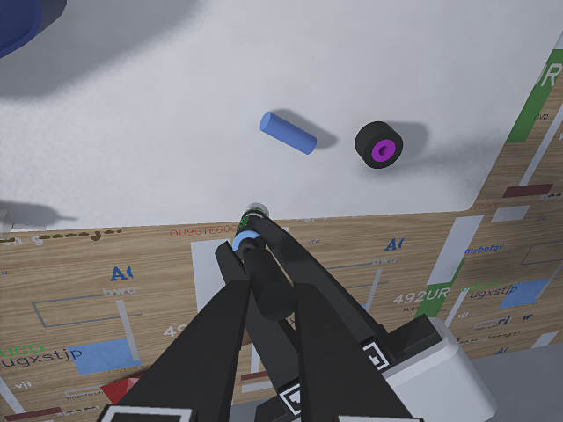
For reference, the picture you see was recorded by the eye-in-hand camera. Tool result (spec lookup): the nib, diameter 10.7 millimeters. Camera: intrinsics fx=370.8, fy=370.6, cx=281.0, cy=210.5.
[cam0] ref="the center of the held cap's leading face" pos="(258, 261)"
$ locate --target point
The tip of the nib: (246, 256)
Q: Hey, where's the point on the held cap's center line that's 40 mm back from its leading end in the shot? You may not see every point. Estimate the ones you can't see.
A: (273, 293)

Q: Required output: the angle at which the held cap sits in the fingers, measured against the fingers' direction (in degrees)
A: 13 degrees

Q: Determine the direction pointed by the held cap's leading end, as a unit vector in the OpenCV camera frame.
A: [-0.20, -0.17, 0.96]

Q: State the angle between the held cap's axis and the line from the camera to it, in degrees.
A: 19 degrees

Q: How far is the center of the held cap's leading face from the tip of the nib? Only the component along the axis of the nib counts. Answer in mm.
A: 2 mm

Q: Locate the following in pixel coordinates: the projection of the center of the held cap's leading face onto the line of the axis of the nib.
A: (246, 257)

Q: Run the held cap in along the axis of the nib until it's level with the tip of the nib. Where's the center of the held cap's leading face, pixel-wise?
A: (258, 260)

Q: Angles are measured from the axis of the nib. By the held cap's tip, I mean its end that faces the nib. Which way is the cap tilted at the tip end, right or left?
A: Left

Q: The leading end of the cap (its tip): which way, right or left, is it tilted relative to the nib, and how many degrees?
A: Left, 10°

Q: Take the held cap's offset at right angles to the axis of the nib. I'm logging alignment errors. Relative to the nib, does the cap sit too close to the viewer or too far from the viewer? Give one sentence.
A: It sits too far from the viewer.

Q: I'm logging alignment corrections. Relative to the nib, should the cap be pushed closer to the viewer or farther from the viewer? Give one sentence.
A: It should be pushed closer to the viewer.

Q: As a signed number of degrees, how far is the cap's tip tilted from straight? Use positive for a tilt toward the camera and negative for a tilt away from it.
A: -8°

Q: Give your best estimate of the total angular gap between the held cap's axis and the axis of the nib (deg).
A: 13 degrees
